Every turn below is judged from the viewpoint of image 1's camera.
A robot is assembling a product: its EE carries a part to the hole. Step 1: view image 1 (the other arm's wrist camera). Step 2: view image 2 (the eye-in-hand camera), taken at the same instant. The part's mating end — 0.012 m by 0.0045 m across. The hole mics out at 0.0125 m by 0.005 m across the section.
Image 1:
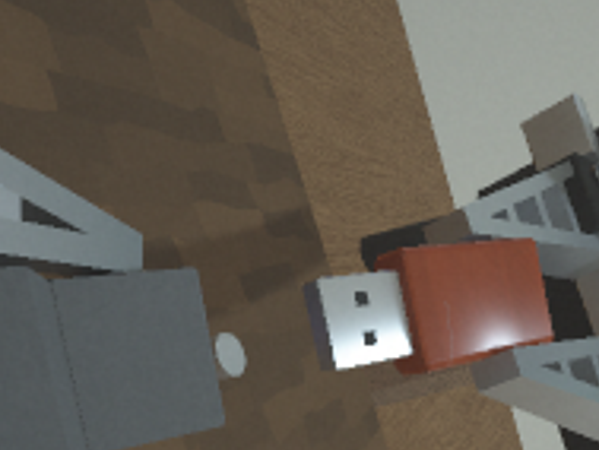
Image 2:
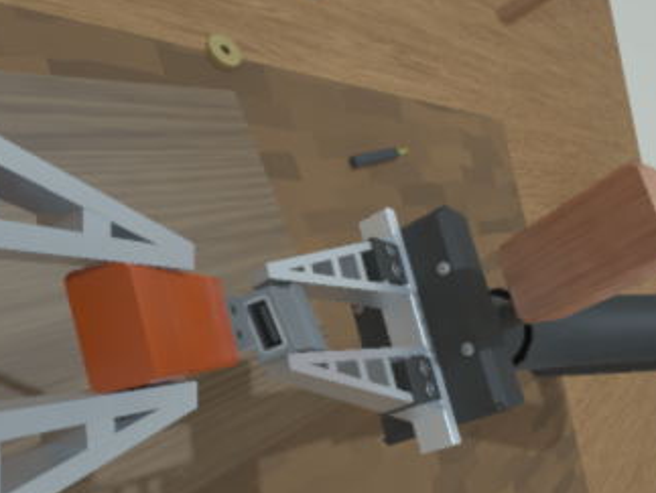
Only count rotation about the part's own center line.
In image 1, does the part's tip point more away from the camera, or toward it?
Toward
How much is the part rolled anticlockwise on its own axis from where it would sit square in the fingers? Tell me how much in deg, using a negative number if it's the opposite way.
-12
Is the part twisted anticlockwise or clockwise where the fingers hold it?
Clockwise
